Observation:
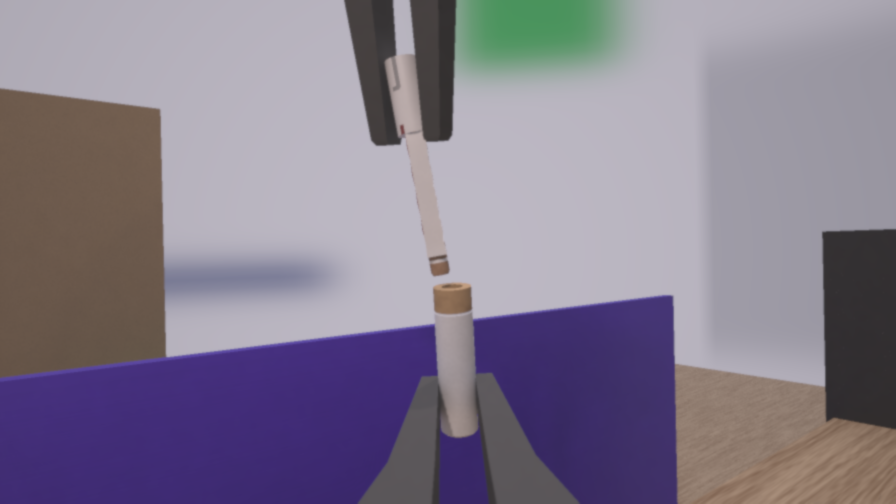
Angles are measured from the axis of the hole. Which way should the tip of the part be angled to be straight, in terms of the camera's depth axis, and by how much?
Away from the camera, 5°

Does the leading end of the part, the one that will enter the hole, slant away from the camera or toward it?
toward

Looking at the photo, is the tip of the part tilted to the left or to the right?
To the right.

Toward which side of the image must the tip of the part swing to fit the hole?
Left

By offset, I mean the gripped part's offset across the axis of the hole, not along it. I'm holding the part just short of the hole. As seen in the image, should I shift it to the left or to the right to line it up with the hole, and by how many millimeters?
To the right, 2.7 mm

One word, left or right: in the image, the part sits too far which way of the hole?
left
